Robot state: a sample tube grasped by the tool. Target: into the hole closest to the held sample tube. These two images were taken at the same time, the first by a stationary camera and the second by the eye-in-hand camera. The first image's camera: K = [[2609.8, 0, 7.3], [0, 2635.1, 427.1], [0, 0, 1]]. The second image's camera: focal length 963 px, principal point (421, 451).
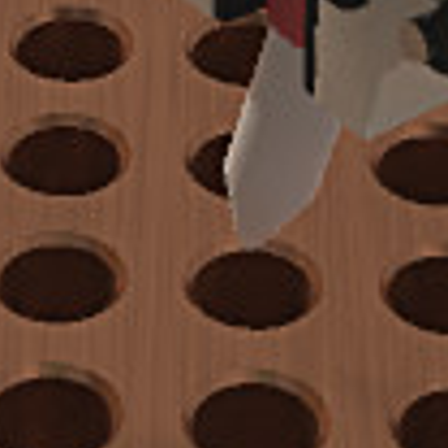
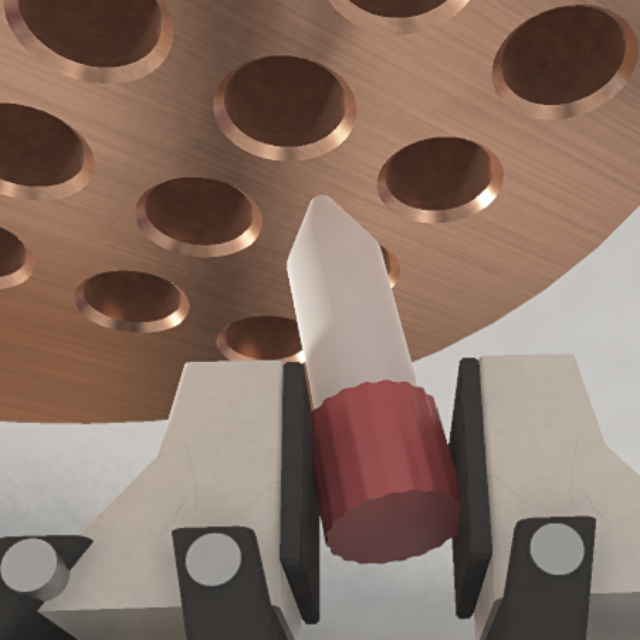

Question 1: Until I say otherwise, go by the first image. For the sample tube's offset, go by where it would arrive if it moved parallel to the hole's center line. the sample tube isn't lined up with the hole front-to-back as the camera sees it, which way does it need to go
back, away from the camera
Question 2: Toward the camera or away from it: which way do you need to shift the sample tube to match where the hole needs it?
Away
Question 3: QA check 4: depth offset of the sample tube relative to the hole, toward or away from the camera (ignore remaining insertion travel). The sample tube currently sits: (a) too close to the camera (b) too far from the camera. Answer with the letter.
a
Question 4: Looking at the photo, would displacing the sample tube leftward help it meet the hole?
No
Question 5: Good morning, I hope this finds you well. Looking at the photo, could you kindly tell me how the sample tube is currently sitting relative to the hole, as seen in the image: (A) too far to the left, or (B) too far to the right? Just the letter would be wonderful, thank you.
A
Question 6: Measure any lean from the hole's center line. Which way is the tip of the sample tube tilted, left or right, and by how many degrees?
Left, 11 degrees
